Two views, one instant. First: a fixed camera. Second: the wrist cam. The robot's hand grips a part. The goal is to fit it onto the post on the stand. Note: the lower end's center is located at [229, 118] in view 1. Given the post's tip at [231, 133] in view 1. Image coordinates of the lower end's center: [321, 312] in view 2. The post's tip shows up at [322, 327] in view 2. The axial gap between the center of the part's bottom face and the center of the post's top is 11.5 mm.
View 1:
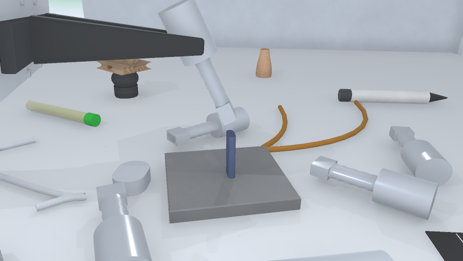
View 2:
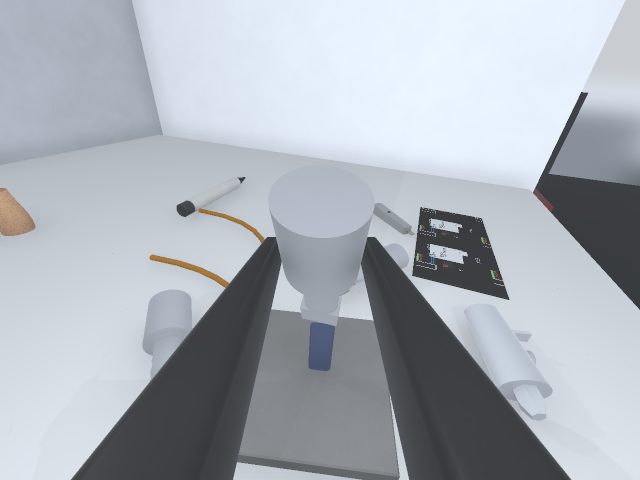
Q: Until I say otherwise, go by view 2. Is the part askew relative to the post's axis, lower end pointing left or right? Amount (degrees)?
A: right, 1°
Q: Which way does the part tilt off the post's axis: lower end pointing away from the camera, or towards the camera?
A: away
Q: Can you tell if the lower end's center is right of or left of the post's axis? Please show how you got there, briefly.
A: Lower end at [321, 312], post at [322, 327]
Gap along the axis ≈ 11.5 mm
Pushed straight on, it lands at [319, 327]
Its miss has a component of 2.6 px left
Scale that way ≈ 1.83 px/mm
Offset = 2.6 / 1.83 = 1.4 mm
Answer: left
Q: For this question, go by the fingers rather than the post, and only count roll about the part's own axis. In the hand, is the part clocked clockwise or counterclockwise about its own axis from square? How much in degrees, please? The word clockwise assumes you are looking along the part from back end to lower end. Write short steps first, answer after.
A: Across its lower end, its midline runs from [304, 309] to [338, 316]
Square in the fingers, that would run from [303, 312] to [338, 312]
So it's rolled about 13° clockwise
Answer: clockwise, 13°
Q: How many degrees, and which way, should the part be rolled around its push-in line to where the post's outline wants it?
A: 7° counterclockwise.
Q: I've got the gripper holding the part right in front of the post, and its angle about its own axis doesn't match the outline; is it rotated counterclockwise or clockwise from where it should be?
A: It's rotated 7° clockwise from where it should be.
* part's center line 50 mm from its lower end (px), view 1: [200, 57]
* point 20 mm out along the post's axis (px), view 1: [231, 108]
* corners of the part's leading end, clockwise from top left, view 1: [222, 116], [235, 111], [237, 120], [224, 126]
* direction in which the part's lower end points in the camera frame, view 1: [0.40, 0.82, 0.41]
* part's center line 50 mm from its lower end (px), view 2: [321, 266]
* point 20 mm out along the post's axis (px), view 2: [324, 299]
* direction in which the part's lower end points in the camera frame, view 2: [0.00, 0.57, 0.82]
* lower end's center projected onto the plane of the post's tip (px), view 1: [229, 132]
